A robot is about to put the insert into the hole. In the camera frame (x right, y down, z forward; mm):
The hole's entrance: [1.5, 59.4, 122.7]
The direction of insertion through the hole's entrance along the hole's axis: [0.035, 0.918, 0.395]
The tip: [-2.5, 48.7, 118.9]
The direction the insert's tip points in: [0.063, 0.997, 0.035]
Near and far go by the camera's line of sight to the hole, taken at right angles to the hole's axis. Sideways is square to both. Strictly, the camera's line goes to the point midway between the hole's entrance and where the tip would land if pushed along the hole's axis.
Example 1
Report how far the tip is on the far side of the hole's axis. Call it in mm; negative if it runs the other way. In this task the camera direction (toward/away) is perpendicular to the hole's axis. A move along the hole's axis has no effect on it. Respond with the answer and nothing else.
0.9

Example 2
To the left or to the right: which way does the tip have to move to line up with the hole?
Right

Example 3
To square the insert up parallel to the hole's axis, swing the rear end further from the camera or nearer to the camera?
Nearer

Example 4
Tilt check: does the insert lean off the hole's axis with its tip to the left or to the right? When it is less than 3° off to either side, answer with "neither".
neither
